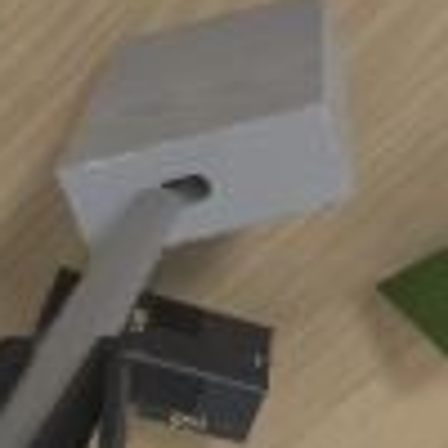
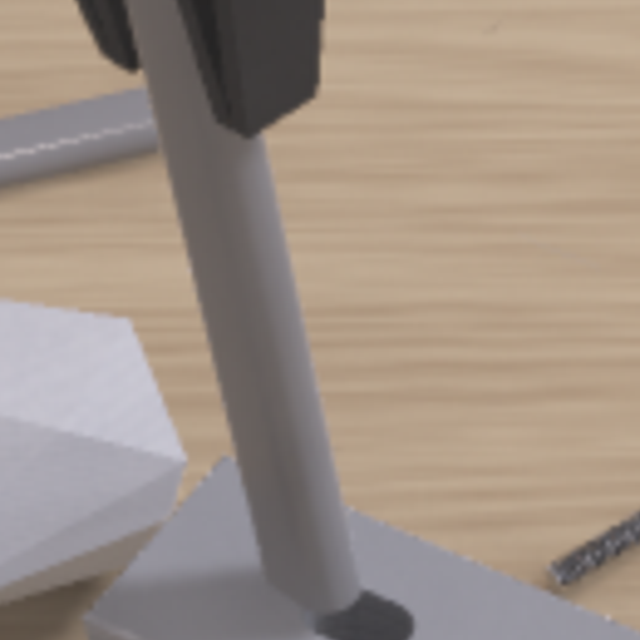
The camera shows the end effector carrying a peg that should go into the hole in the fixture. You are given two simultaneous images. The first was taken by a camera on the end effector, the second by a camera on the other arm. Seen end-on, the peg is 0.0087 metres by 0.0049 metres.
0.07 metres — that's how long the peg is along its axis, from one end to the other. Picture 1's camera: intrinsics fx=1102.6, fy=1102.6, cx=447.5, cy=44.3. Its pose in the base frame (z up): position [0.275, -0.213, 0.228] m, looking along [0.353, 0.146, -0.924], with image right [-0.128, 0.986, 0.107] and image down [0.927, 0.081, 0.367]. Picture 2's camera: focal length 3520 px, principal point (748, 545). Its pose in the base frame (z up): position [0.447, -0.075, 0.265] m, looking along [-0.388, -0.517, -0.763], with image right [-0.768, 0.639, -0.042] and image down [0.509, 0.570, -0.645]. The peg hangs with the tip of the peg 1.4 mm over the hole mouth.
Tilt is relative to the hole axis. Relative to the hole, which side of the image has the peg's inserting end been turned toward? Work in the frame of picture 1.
Right

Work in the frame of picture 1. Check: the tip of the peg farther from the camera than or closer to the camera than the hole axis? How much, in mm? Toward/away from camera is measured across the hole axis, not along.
1.8 mm farther

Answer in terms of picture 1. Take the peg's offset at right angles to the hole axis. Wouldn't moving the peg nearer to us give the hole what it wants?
Yes

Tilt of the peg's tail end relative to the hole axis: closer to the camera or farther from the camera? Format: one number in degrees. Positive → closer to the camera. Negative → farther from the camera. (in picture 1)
1

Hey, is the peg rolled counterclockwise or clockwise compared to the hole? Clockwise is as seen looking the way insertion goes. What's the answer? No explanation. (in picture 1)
Clockwise

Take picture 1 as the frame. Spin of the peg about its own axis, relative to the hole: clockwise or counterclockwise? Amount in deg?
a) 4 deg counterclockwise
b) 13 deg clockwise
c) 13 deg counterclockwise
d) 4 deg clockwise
b

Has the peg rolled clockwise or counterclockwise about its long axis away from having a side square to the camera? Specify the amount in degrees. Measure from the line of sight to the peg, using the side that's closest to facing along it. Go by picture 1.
31 deg counterclockwise

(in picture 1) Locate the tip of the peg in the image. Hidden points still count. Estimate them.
(159, 200)

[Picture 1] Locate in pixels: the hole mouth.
(183, 191)

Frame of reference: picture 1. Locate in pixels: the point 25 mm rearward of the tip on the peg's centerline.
(115, 277)

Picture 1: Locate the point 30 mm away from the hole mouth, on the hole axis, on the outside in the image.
(159, 294)

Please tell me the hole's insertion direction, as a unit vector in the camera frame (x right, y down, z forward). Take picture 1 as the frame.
[-0.11, -0.37, 0.92]

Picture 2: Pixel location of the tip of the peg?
(313, 585)

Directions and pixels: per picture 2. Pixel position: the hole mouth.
(358, 619)

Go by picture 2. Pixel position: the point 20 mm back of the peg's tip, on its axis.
(267, 382)

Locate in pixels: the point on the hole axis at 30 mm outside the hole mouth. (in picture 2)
(303, 343)

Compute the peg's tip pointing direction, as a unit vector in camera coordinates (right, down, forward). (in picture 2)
[0.08, 0.73, 0.68]

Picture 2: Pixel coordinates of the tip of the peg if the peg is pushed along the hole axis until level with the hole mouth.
(316, 598)

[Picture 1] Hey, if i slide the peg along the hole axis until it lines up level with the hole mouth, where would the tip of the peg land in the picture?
(160, 196)

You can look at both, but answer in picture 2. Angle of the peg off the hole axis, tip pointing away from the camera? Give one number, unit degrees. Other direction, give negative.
-7

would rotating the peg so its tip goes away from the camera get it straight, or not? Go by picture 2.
yes
